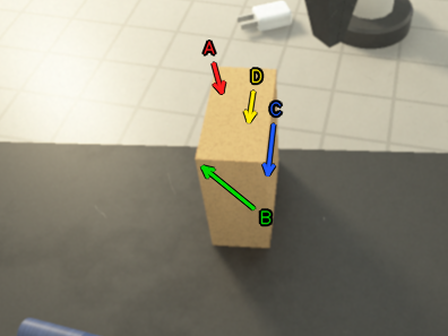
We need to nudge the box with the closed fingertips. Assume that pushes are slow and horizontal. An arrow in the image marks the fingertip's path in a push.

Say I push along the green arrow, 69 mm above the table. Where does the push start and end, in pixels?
From (253, 208) to (203, 167)

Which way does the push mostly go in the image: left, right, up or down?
left

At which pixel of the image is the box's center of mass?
(243, 159)

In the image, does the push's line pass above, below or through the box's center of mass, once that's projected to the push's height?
Below it

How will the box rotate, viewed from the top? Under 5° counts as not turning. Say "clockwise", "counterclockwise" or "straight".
clockwise
